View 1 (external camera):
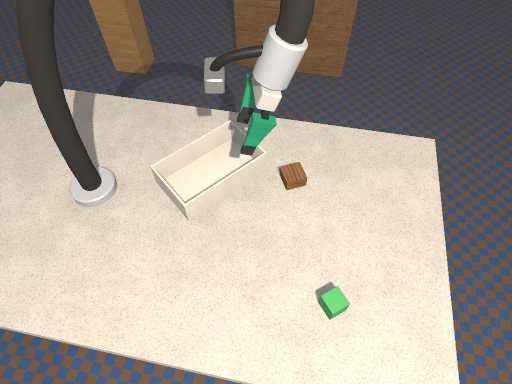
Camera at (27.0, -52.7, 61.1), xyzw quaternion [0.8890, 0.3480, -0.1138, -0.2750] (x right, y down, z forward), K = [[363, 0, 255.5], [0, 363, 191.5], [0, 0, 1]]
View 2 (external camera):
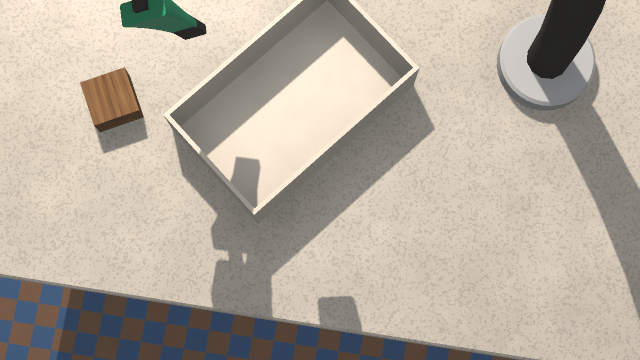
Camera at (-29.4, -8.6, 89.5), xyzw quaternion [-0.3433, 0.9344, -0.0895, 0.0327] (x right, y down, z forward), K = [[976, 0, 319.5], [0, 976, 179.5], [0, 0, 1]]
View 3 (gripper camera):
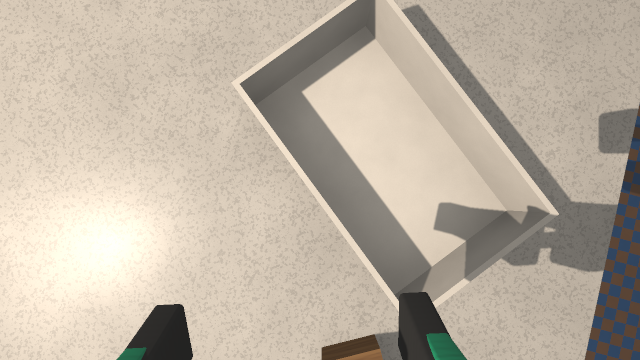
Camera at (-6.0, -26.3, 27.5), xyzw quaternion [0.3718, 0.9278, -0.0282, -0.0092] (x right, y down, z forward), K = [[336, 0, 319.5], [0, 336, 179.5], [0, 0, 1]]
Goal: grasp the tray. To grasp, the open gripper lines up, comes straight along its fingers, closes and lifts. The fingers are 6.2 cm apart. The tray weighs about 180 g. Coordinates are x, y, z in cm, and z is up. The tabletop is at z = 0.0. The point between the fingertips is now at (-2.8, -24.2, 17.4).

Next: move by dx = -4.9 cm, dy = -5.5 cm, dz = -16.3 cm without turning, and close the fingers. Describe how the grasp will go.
It's held firmly, and lifts cleanly.

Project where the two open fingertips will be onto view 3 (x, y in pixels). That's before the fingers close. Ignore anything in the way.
(269, 155) and (347, 151)

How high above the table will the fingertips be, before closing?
1.1 cm

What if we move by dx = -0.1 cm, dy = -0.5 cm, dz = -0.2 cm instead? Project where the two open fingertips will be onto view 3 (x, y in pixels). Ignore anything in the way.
(184, 314) and (388, 304)
